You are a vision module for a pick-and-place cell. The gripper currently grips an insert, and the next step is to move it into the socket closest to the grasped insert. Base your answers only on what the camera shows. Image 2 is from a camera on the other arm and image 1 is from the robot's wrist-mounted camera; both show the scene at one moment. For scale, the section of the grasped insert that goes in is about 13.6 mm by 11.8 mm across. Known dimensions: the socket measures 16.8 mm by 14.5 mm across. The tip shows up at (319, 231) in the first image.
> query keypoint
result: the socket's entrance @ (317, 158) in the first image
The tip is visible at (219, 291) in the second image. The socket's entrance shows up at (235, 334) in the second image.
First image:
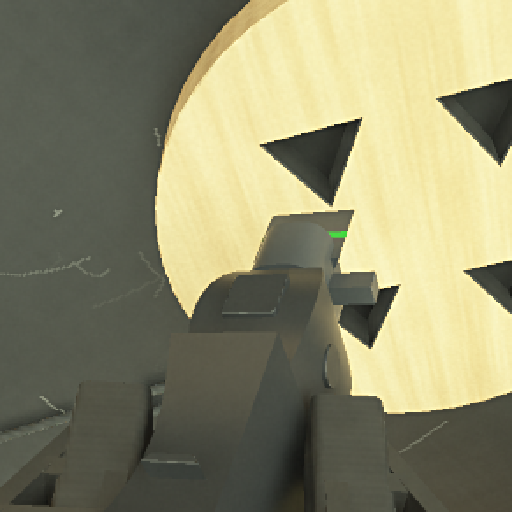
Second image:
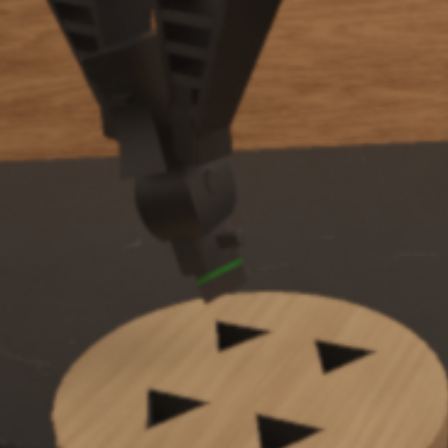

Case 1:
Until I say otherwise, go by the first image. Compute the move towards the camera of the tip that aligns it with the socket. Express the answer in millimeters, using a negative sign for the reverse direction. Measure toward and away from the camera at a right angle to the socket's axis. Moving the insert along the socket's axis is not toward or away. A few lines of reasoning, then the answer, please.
The first image: tip at (319, 231), socket at (317, 158)
The second image: tip at (219, 291), socket at (235, 334)
Let g be the gap along the axis, d the offset away from the first image's camera, and s the offset to the right in the first image
s ≈ -0.5 mm
In the first image it looks 11.4 mm out along the axis: 0.5 g + 0.86 d = 11.4
In the second image it looks 11.4 mm out along the axis: 0.86 g - 0.39 d - 0.32 s = 11.4
Solving: g = 15.1 mm, d = 4.5 mm
So: 4.5
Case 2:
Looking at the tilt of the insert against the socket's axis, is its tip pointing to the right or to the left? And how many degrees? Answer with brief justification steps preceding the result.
Tip at (319, 231)
50 mm back along its center line: (230, 480)
If it were straight, that would be at (333, 473)
The difference has a component of 104.1 px to the left
At about 8.18 px/mm, that's 104.1 / 8.18 = 12.7 mm
Its rear end leans asin(12.7 / 50) = 15° that way, so its tip points to the right
So: 15 degrees right
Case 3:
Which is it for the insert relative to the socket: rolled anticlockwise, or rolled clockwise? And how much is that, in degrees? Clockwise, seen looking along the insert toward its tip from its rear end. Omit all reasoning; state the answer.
1 degree clockwise
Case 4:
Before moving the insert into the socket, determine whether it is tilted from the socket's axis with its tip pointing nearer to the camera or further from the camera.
Nearer
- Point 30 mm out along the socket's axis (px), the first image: (324, 265)
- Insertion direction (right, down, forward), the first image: [0.01, -0.71, 0.70]
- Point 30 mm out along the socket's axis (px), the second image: (227, 234)
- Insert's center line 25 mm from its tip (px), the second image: (190, 204)
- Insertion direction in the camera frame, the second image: [0.06, 0.93, 0.35]
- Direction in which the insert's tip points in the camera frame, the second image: [0.29, 0.93, 0.23]
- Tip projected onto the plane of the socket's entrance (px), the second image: (223, 341)
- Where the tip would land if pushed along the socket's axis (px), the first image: (316, 181)
